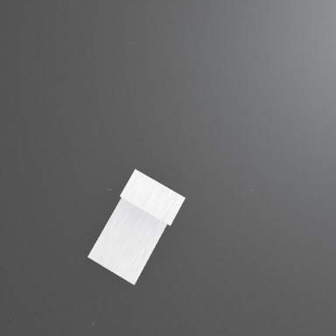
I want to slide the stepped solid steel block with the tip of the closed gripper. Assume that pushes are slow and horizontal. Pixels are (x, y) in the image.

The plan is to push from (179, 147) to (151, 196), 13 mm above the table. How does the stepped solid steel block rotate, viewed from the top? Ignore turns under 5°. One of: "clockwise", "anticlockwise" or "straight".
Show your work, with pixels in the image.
In the image, it goes mostly down.
The center of mass is at (142, 214).
The push's line passes through the center of mass.
Pushing down, through the center of mass, slides it with almost no turn.
Answer: straight
